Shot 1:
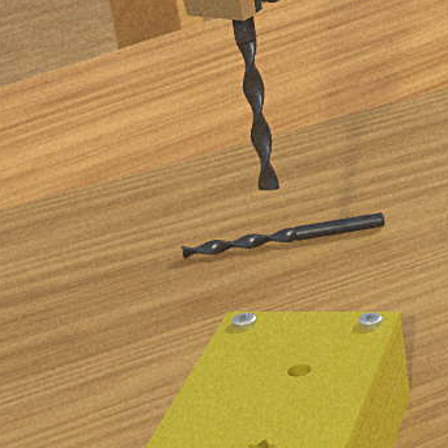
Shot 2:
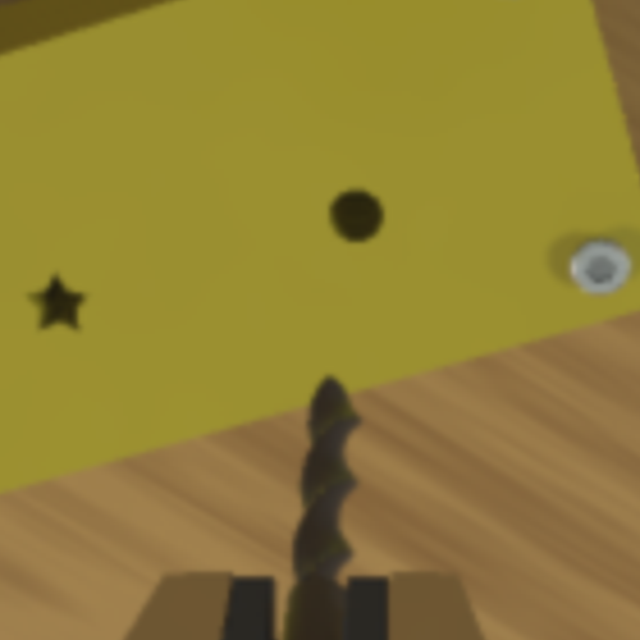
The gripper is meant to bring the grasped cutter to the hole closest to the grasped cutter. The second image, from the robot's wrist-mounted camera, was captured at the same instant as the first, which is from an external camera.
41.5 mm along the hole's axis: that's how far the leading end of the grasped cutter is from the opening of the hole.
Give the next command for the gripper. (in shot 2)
It's lined up and straight, so slide it straight in.
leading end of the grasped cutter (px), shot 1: (269, 188)
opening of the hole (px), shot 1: (299, 370)
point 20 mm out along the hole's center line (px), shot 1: (286, 285)
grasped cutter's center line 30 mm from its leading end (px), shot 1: (246, 43)
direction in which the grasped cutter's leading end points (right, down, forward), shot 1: [0.05, 0.90, 0.44]
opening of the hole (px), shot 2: (356, 216)
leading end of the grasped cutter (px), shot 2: (337, 399)
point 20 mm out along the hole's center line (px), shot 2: (348, 296)
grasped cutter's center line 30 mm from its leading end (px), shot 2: (319, 598)
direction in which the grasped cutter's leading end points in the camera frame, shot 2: [0.00, -0.46, 0.89]
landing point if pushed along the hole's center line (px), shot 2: (355, 212)
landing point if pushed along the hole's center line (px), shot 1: (297, 370)
